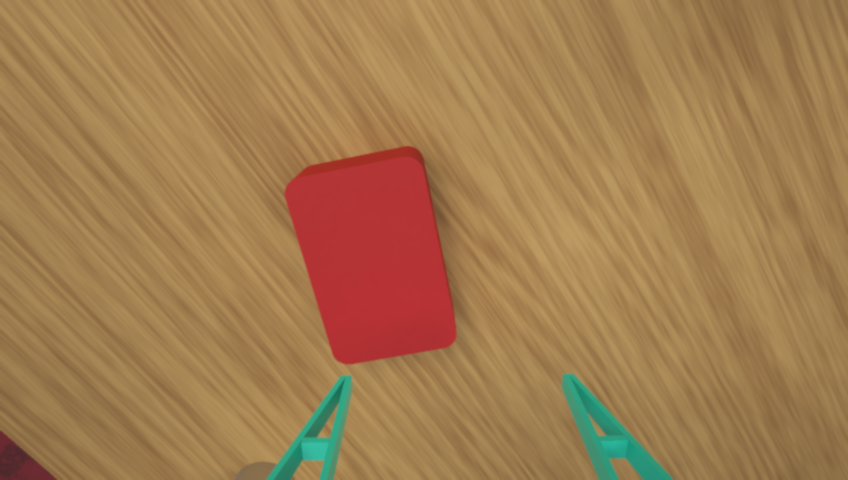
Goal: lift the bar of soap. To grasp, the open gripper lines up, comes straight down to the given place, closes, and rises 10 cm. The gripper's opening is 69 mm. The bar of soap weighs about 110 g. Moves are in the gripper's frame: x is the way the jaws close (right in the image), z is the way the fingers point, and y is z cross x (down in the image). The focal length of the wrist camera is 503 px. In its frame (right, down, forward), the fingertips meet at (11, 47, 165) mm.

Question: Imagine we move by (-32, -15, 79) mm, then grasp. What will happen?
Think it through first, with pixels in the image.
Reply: Open fingertips: (304, 252) and (452, 251)
Their height above the table: 8 mm
Way in: clear.
The fingers overlap it by 18 mm from their tips.
Width at the pads: 59 mm
Once gripped, the pads press on it about 10° from head-on.
Weight: about 110 g
Center of mass: (377, 257), 2 mm horizontally from the middle of where it's gripped
The pads can hold that.
Answer: It's held firmly, and lifts cleanly.

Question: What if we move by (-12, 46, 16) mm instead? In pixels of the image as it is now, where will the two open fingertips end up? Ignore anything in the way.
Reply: (333, 457) and (510, 456)

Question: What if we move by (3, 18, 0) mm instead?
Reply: (363, 426) and (565, 425)
